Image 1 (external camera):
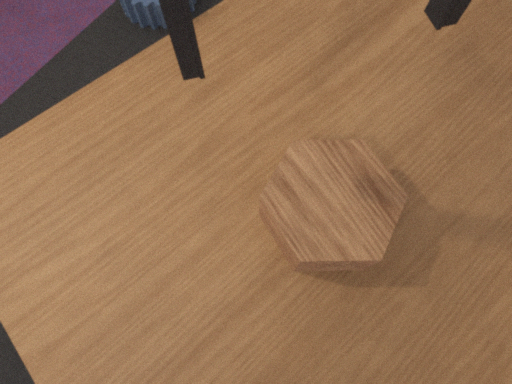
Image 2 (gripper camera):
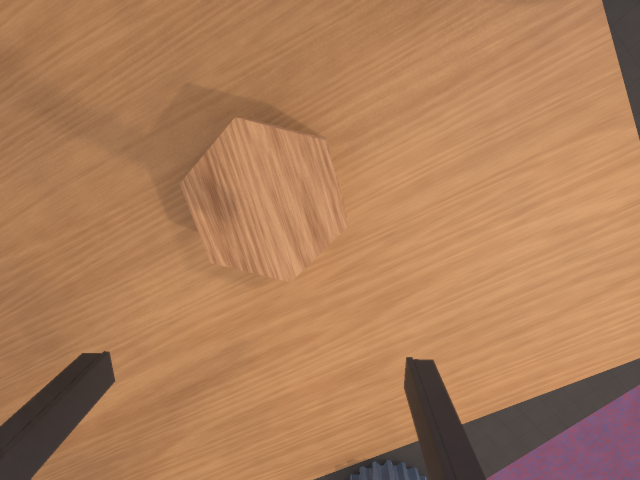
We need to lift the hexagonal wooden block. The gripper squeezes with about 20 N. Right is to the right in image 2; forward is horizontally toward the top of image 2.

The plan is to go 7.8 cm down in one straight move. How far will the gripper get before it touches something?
All the way
